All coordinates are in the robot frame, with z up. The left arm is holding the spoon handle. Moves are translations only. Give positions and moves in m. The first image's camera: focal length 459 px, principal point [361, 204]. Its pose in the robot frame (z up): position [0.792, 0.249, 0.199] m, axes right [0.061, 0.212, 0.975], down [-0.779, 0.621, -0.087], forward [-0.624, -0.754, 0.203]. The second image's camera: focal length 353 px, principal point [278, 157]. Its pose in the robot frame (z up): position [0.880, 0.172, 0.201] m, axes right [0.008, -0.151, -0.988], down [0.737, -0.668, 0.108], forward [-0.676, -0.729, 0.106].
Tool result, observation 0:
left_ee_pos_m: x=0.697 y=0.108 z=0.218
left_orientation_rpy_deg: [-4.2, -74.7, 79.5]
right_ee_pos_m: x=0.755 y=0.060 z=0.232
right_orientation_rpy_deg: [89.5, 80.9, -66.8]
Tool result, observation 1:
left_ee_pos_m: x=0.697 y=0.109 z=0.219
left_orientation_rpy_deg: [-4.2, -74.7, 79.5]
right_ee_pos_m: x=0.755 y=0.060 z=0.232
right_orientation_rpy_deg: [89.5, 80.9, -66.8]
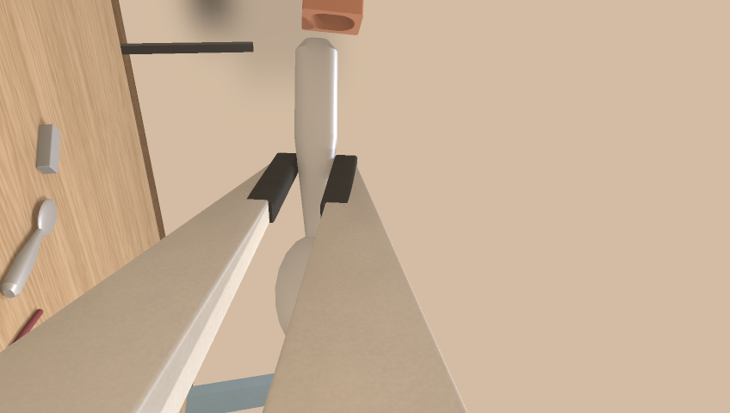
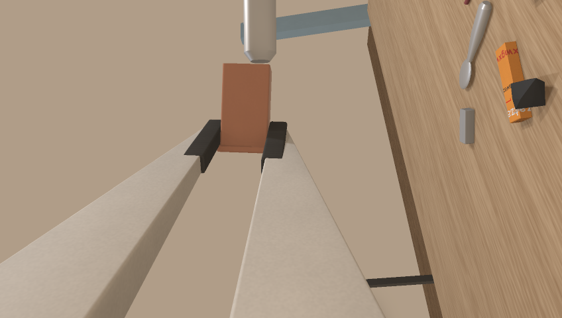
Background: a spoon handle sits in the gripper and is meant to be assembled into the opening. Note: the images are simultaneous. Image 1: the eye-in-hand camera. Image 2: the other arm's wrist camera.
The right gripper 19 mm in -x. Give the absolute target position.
x=0.736 y=0.060 z=0.232
